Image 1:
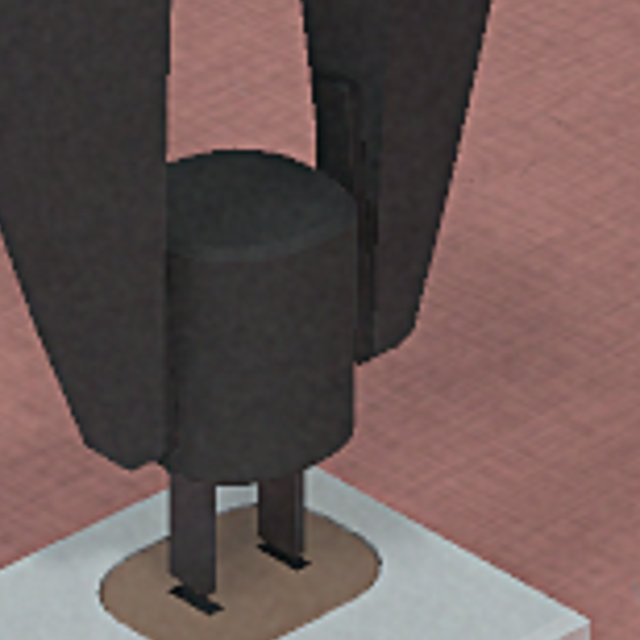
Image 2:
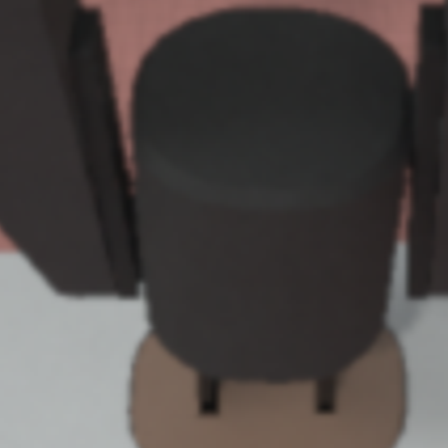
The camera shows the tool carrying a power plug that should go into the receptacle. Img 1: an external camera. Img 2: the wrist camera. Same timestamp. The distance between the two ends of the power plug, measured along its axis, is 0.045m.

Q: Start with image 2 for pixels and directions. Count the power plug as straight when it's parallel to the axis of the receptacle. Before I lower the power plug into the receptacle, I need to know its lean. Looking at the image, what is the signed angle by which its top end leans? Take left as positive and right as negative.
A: -3°
